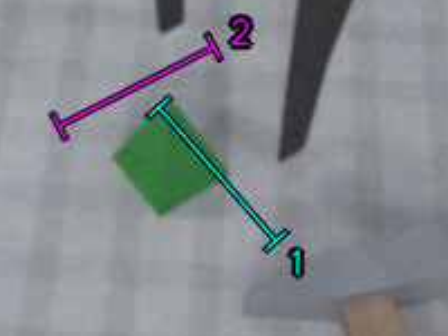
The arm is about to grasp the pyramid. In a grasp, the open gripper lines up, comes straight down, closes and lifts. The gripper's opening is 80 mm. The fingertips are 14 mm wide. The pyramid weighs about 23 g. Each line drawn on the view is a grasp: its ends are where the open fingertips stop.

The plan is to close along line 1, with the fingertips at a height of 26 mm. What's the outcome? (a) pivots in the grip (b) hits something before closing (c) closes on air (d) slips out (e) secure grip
e
